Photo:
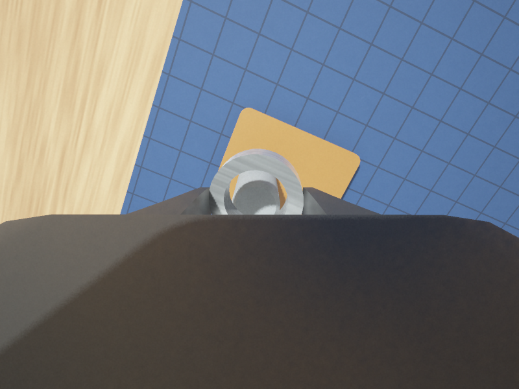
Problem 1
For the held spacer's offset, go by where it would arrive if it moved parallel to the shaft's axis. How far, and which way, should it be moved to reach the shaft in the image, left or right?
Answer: 0.7 mm left
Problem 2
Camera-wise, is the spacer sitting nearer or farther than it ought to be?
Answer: nearer
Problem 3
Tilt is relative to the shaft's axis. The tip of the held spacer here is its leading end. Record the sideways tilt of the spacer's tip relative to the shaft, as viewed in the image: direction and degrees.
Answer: Right, 4°
